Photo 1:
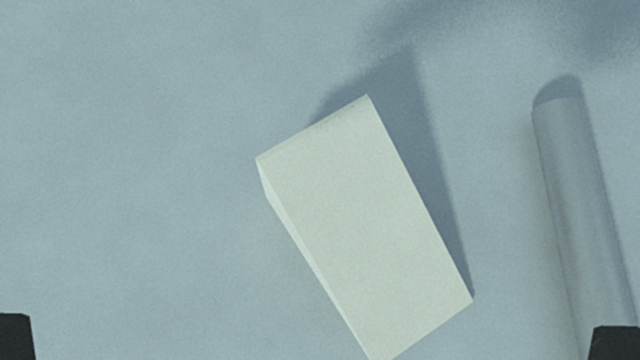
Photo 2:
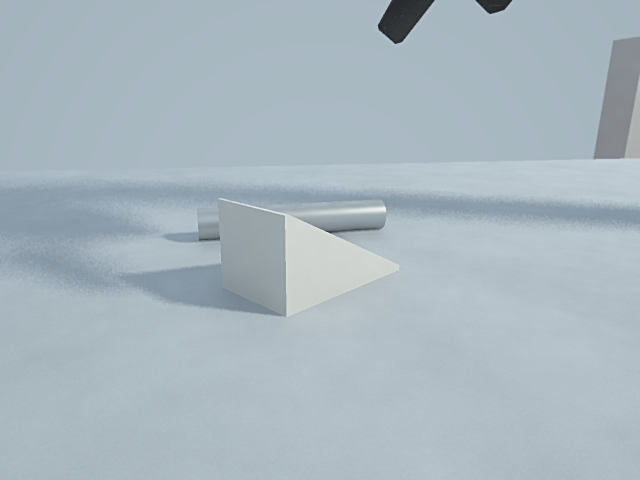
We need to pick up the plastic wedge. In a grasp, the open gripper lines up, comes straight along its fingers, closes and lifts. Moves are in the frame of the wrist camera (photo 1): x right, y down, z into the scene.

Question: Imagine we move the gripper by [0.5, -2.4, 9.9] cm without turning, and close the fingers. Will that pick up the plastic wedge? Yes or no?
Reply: No

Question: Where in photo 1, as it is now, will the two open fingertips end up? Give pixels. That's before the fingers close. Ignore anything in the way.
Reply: [208, 187] and [450, 193]

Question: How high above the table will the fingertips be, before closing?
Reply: 3.7 cm

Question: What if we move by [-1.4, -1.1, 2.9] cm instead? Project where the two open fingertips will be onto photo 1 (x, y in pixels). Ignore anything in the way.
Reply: [45, 251] and [448, 260]
